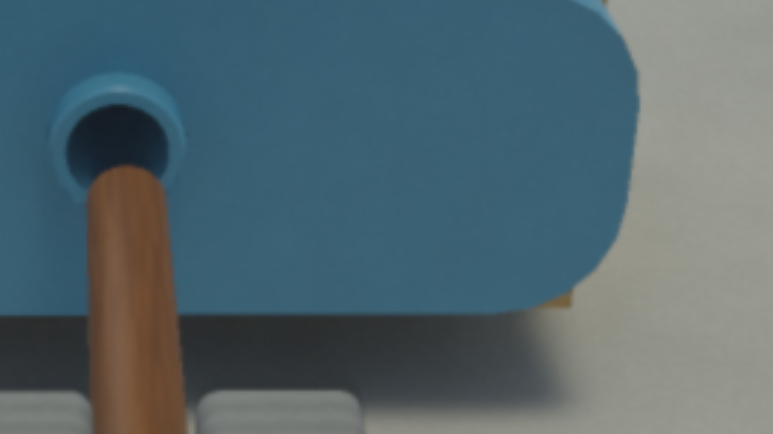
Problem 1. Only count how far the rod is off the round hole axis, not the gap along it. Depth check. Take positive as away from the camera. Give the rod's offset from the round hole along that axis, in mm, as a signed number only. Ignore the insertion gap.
-1
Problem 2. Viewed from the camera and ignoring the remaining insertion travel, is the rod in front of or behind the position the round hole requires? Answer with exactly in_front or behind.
in_front
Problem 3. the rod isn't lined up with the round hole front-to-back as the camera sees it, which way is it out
forward, toward the camera
